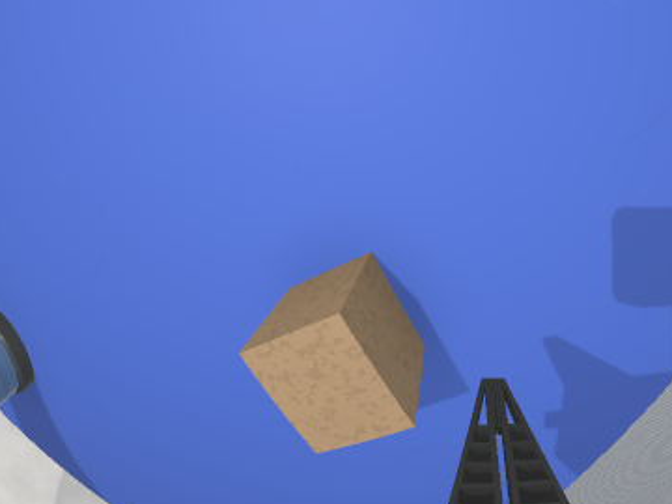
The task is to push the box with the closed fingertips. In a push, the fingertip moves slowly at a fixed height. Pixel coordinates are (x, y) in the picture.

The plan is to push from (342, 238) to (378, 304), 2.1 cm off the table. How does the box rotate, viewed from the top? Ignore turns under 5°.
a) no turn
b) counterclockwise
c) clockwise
c
